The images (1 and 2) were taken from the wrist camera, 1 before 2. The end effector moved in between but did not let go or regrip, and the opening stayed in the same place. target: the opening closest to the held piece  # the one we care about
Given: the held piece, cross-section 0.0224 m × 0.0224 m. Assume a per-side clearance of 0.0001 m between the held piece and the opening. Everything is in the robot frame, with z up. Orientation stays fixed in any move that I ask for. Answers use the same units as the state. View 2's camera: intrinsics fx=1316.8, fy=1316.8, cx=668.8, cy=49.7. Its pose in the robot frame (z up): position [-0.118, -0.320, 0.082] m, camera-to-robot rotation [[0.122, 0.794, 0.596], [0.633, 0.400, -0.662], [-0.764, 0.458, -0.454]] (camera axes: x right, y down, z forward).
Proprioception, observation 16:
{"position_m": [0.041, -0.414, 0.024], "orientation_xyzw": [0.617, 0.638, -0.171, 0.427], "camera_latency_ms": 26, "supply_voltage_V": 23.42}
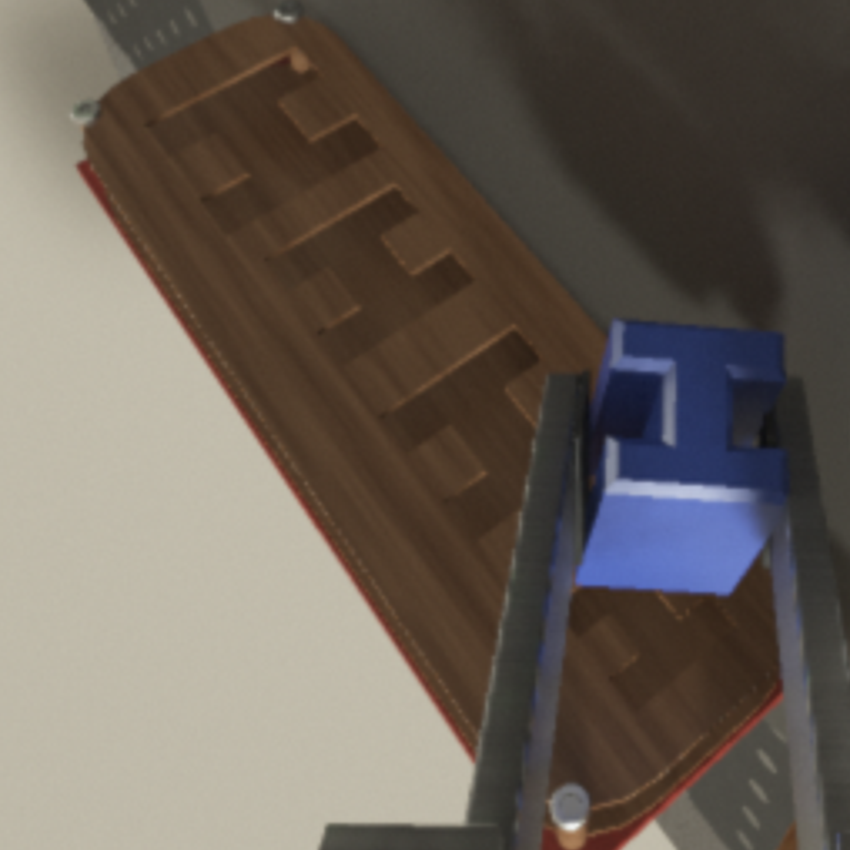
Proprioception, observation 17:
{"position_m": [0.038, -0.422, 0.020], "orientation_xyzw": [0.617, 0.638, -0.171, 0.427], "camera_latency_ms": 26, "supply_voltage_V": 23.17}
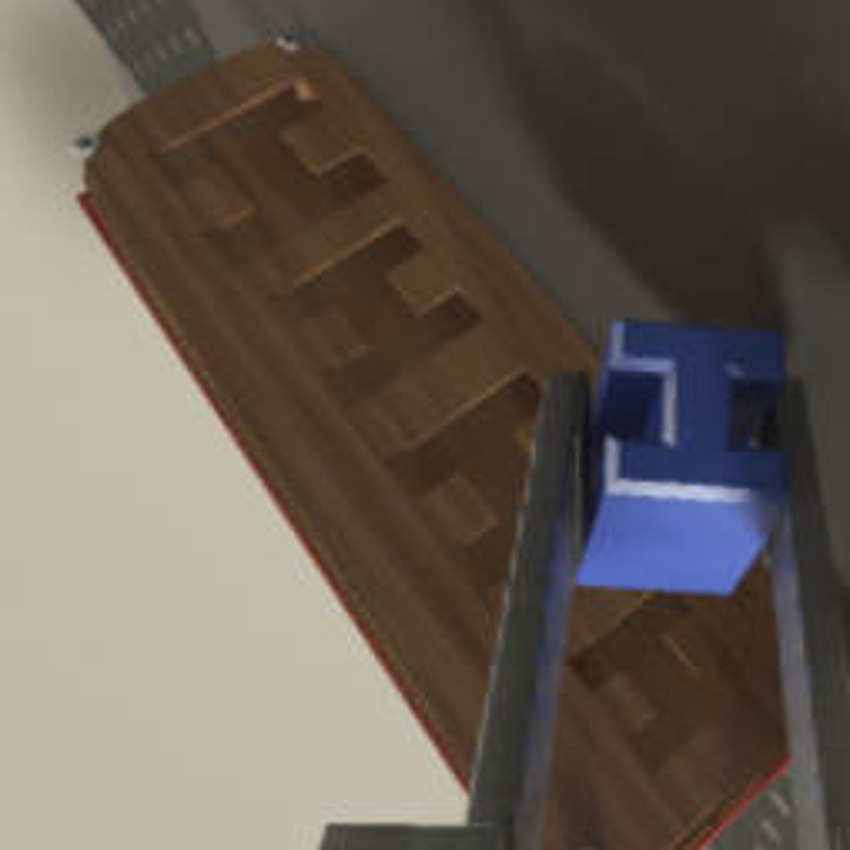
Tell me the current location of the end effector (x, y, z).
[0.038, -0.422, 0.020]

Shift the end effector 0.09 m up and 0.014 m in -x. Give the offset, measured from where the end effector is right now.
[-0.014, 0.000, 0.090]
